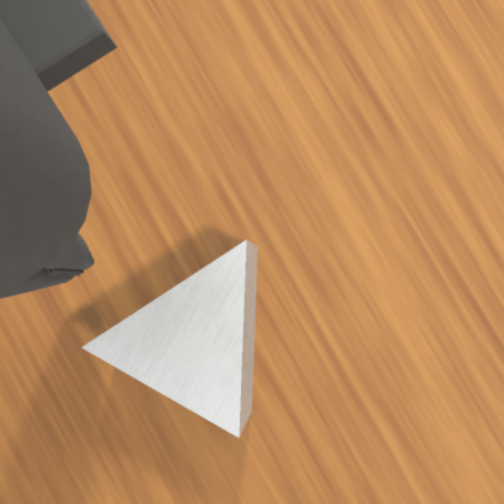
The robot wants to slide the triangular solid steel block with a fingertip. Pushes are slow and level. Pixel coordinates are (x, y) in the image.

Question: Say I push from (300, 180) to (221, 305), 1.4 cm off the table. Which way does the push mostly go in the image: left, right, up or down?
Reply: down

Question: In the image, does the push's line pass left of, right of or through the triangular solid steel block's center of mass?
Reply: Through it

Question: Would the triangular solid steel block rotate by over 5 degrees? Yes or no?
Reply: No
